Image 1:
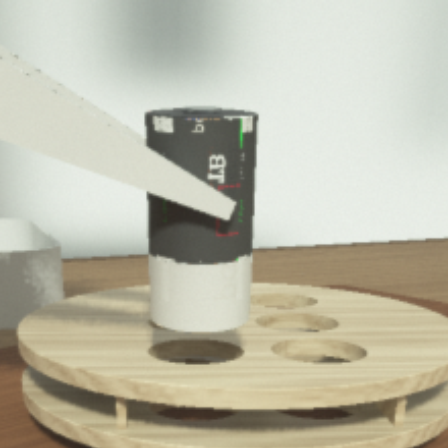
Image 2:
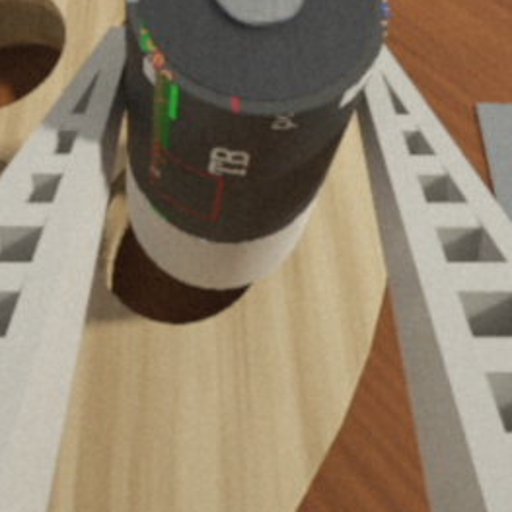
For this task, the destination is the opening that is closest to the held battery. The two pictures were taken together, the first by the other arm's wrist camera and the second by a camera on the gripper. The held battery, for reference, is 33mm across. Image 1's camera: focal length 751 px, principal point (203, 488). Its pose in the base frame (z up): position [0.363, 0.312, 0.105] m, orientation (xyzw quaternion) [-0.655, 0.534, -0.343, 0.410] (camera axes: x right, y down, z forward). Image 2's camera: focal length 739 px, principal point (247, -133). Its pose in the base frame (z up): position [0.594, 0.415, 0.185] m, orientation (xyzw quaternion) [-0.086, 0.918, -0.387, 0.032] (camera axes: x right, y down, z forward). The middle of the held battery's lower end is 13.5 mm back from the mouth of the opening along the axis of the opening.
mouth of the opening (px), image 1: (195, 350)
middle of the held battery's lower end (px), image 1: (200, 316)
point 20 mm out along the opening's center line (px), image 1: (196, 292)
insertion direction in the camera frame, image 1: [-0.01, 0.90, 0.43]
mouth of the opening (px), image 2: (182, 225)
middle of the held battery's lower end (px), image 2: (218, 189)
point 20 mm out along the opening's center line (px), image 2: (177, 182)
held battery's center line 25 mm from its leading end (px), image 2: (231, 125)
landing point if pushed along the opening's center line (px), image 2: (219, 217)
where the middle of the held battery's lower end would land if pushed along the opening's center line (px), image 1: (199, 356)

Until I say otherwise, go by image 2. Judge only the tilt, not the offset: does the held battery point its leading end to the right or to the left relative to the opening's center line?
left
